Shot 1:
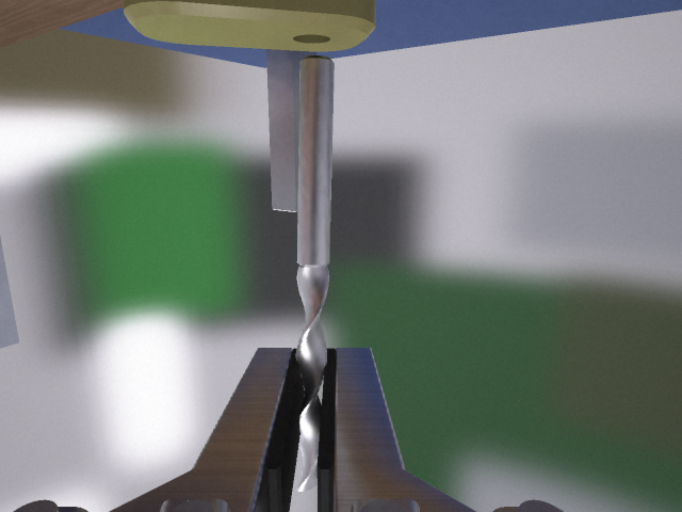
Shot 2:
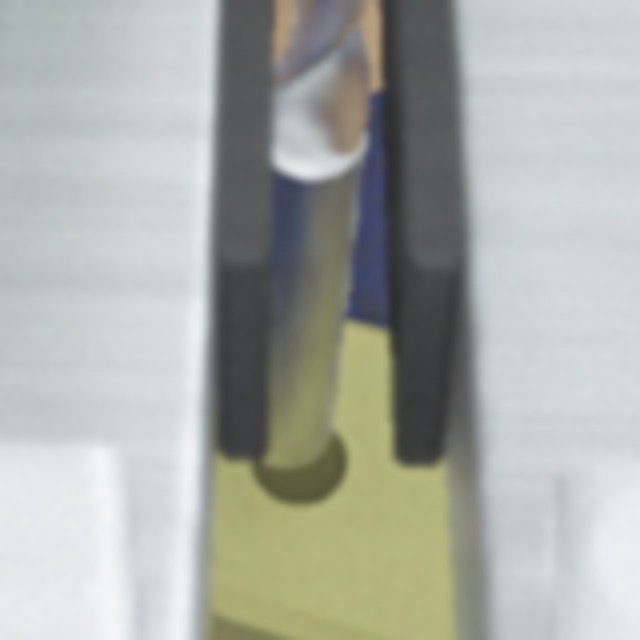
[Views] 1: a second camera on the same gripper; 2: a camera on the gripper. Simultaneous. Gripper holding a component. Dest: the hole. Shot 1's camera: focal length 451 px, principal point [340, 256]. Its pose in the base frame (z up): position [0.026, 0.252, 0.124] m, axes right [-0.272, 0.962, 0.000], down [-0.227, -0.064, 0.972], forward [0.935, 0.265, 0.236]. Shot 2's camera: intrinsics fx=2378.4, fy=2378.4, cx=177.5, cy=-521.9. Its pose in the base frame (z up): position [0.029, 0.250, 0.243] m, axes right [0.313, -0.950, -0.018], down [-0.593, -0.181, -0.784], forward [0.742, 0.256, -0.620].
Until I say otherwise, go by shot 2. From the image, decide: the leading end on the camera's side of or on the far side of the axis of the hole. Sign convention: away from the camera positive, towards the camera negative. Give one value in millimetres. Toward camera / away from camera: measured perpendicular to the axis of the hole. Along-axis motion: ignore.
0
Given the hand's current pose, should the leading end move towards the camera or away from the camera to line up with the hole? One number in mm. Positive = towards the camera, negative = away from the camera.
0
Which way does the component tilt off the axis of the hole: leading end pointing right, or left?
Left
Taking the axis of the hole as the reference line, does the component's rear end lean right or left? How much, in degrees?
1.7 degrees right
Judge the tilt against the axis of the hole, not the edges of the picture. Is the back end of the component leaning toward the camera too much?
Yes
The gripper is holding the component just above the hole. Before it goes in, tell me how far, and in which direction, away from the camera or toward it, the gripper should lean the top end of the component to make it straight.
5.1 degrees, away from the camera
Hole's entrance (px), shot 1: [311, 39]
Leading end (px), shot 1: [317, 59]
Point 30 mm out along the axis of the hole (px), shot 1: [314, 226]
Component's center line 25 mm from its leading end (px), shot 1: [314, 215]
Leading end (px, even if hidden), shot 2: [286, 425]
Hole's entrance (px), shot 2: [298, 459]
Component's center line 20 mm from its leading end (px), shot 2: [300, 258]
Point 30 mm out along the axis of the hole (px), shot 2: [306, 155]
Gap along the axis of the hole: 3 mm
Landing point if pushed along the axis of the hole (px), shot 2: [285, 451]
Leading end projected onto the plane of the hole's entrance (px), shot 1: [317, 39]
